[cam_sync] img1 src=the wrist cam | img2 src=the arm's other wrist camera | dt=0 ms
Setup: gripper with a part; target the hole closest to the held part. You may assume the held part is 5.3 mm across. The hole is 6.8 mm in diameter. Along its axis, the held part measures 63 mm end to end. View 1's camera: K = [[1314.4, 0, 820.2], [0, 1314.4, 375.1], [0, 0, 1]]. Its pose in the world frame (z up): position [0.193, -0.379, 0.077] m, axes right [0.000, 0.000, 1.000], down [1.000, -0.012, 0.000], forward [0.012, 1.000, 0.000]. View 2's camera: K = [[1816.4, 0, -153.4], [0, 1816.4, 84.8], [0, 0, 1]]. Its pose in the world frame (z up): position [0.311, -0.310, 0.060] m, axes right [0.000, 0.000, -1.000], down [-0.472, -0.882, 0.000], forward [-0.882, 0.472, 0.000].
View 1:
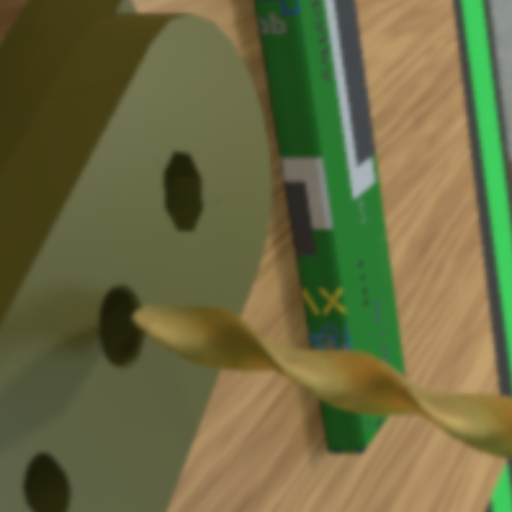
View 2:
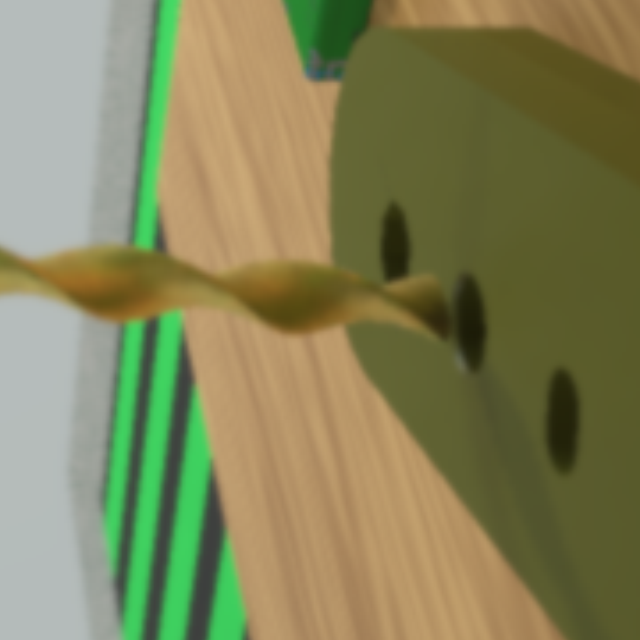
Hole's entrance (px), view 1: (122, 326)
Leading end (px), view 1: (150, 317)
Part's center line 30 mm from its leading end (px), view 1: (470, 417)
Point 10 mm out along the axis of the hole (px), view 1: (236, 326)
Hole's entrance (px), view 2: (467, 324)
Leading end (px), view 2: (437, 308)
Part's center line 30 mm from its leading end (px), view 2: (47, 278)
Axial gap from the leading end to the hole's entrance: 2 mm
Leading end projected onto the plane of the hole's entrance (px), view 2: (460, 308)
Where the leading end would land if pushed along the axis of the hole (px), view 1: (131, 317)
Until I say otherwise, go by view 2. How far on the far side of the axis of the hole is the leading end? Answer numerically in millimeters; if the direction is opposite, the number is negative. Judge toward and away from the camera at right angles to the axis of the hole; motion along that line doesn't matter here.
+1
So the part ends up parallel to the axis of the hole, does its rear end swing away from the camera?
Yes
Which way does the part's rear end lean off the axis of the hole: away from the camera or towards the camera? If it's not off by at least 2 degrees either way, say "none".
Towards
